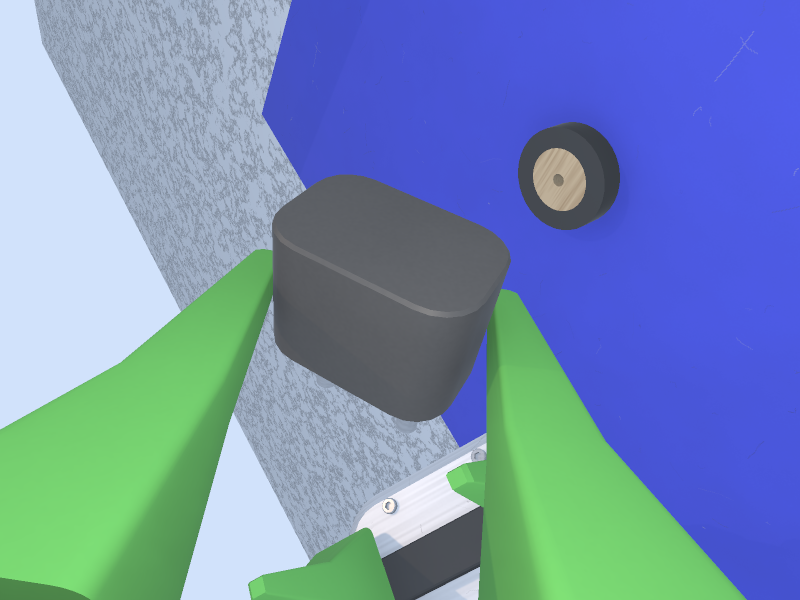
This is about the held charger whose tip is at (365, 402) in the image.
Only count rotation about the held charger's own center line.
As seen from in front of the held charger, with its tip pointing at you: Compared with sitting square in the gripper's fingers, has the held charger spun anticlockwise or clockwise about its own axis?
Anticlockwise
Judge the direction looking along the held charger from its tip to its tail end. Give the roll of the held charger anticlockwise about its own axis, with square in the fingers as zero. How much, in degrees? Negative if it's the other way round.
24
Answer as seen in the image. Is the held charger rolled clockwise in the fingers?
Yes
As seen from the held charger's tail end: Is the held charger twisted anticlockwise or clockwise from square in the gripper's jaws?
Clockwise
